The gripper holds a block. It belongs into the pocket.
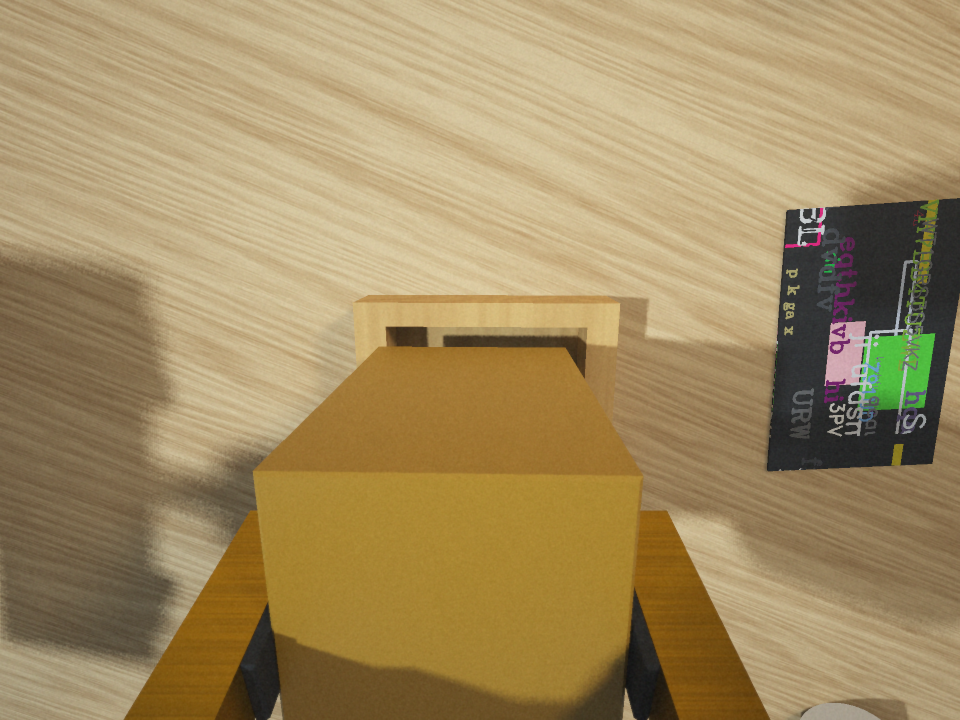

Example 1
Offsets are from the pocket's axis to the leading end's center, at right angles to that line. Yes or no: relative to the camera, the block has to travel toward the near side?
Yes
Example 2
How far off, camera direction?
1 mm too far from the camera.
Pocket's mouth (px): (485, 422)
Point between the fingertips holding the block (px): (459, 528)
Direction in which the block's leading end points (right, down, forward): [0.03, -0.24, 0.97]
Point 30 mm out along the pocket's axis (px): (483, 466)
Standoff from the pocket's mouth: 7 mm
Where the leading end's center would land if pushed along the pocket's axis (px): (473, 424)
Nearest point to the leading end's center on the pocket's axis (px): (485, 430)
